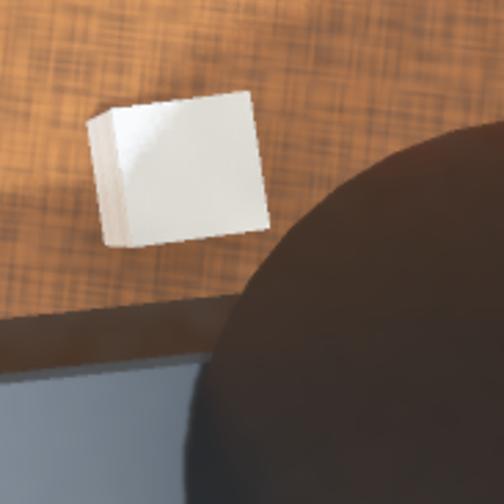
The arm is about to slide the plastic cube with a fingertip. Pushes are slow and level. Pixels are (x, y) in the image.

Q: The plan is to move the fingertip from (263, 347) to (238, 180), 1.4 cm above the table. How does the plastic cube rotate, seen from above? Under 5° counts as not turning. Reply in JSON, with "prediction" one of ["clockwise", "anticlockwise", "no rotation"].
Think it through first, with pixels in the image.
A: In the image, it goes mostly up.
The center of mass is at (173, 172).
The push's line passes right of the center of mass.
Pushing up, right of the center of mass, turns it counterclockwise.
Answer: {"prediction": "anticlockwise"}
